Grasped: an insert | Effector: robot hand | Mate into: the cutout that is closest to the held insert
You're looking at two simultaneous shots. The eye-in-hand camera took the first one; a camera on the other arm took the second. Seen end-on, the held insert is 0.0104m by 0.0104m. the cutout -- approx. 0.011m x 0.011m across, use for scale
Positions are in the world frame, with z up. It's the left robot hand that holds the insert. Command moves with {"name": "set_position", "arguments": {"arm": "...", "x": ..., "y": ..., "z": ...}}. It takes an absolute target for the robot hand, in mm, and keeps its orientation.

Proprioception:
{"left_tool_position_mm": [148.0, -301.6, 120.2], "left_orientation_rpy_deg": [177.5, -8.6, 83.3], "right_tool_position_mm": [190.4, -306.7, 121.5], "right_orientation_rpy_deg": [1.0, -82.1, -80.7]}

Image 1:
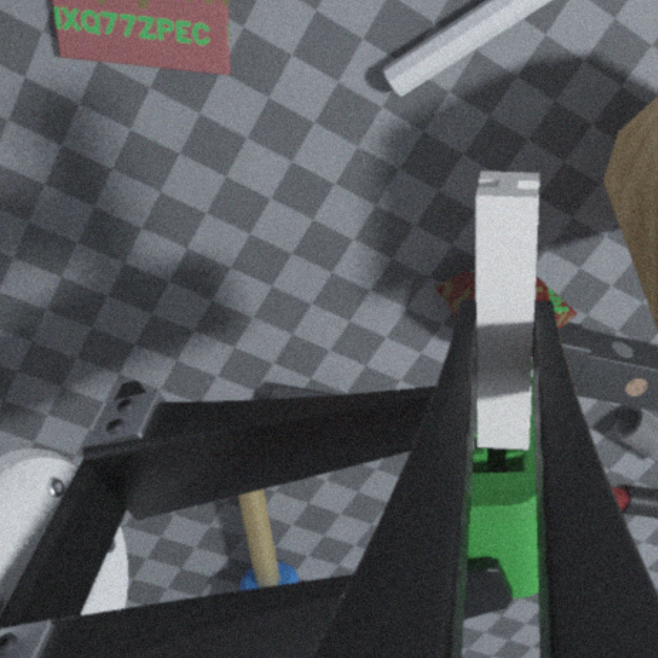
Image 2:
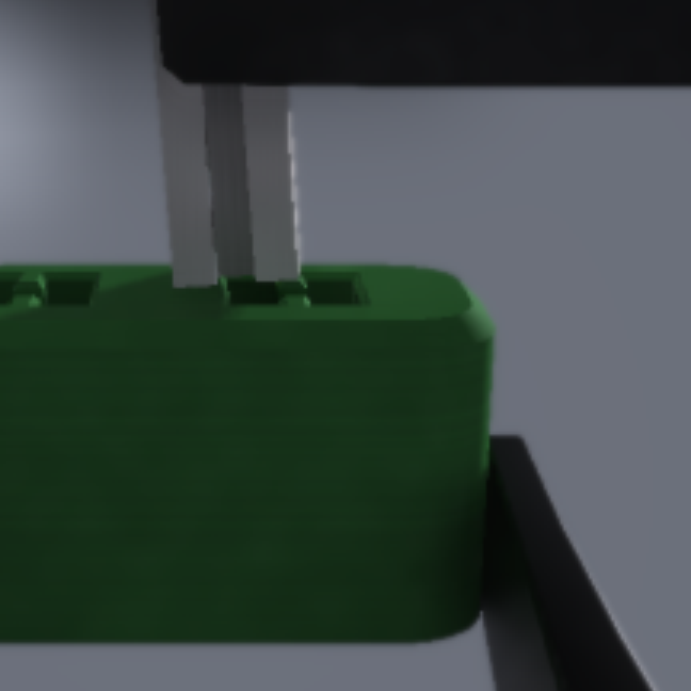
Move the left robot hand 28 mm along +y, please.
{"name": "set_position", "arguments": {"arm": "left", "x": 148.0, "y": -273.6, "z": 120.2}}
